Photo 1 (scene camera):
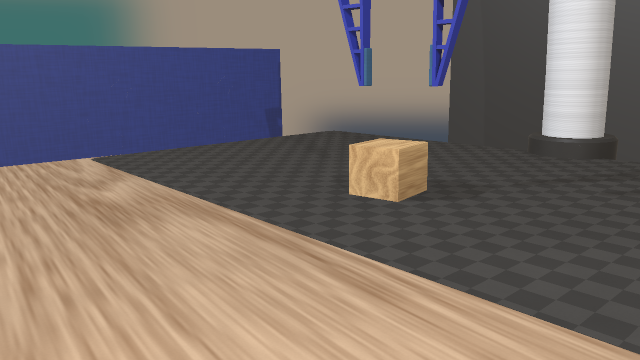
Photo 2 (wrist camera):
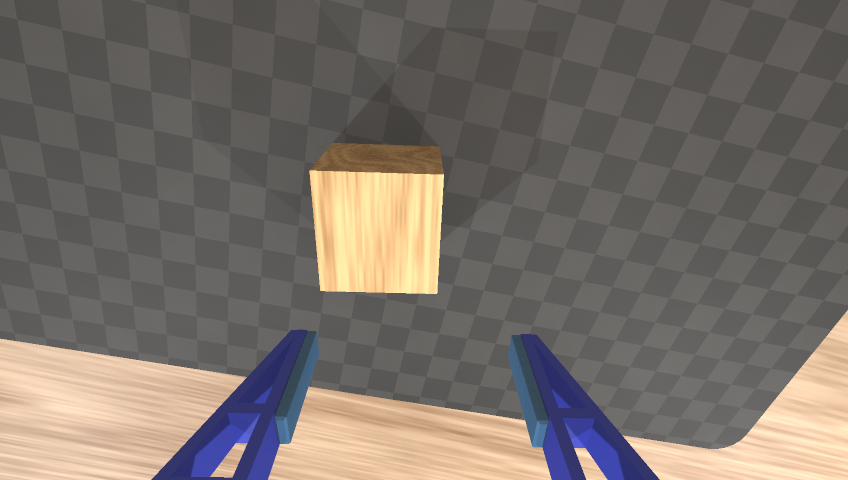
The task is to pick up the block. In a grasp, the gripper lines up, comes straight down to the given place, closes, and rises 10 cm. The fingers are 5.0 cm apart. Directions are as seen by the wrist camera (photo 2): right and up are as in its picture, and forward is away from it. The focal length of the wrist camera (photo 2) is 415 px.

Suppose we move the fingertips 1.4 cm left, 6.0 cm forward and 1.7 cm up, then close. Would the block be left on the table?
No
